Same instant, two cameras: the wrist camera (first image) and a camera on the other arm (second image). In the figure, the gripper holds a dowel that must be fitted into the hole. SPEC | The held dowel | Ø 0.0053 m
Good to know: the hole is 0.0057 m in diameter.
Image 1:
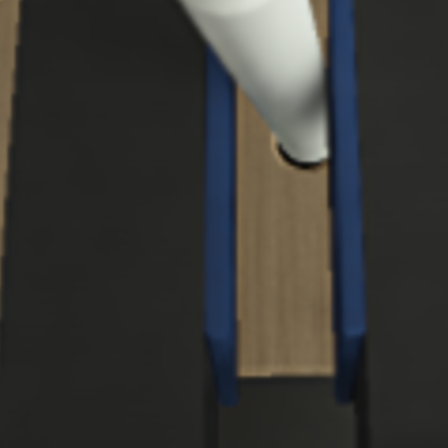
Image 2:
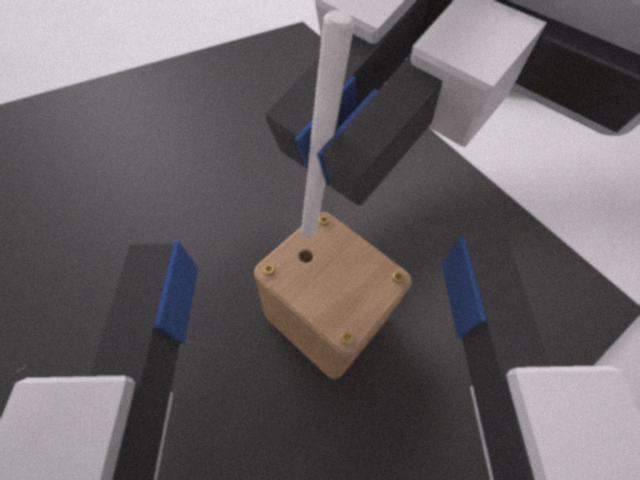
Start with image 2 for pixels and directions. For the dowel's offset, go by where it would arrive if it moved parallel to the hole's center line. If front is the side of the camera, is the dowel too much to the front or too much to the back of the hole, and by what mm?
Too much to the back, 1 mm.

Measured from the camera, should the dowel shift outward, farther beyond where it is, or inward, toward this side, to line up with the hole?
Inward

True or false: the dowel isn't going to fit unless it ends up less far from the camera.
True

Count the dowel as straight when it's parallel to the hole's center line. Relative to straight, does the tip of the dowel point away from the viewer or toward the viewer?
away

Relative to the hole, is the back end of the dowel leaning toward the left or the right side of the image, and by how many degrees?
Toward the right side, 2.7 degrees
